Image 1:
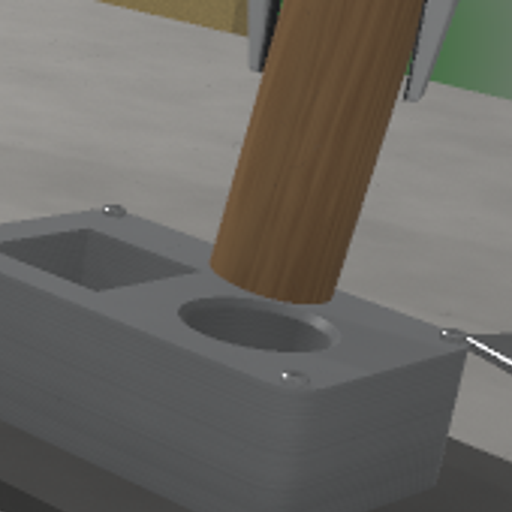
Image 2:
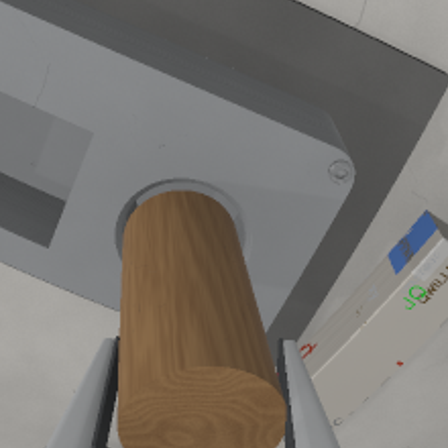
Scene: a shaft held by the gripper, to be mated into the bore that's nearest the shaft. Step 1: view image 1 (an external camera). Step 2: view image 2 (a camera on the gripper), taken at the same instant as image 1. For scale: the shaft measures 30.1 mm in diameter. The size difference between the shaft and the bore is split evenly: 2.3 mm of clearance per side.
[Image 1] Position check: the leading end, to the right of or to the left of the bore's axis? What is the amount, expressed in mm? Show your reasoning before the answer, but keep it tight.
Leading end at [271, 278], bore at [259, 323]
Gap along the axis ≈ 9.5 mm
Pushed straight in, it lands at [264, 317]
Its miss has a component of 3.7 px right
Scale that way ≈ 4.26 px/mm
Offset = 3.7 / 4.26 = 0.9 mm
Final answer: right, 0.9 mm

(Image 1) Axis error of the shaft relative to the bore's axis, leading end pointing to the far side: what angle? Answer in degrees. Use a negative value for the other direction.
1

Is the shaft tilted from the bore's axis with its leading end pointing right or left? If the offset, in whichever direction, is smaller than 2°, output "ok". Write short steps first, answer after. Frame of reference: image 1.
Leading end at [271, 278]
50 mm back along its center line: [336, 63]
If it were straight, that would be at [311, 56]
The difference has a component of 25.8 px right
At about 4.55 px/mm, that's 25.8 / 4.55 = 5.7 mm
Its tail end leans asin(5.7 / 50) = 7° that way, so its leading end points left
Final answer: left

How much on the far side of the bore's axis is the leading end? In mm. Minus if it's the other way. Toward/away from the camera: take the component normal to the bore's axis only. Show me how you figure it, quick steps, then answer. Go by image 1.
Image 1: leading end at [271, 278], bore at [259, 323]
Image 2: leading end at [180, 241], bore at [183, 240]
Let g be the gap along the axis, d the offset away from image 1's camera, and s the offset to the right in image 1
s ≈ 0.9 mm
In image 1 it looks 10.6 mm out along the axis: 0.96 g + 0.29 d = 10.6
In image 2 it looks 0.2 mm out along the axis: 0.5 g - 0.82 d - 0.27 s = 0.2
Solving: g = 9.5 mm, d = 5.2 mm
Final answer: 5.2
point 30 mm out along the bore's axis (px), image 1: [282, 195]
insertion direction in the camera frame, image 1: [-0.12, 0.86, 0.49]
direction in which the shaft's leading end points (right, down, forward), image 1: [-0.23, 0.82, 0.52]
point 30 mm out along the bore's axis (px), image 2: [176, 301]
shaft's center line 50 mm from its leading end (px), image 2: [194, 363]
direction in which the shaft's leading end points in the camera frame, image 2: [-0.12, -0.27, 0.95]
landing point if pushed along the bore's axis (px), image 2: [182, 224]
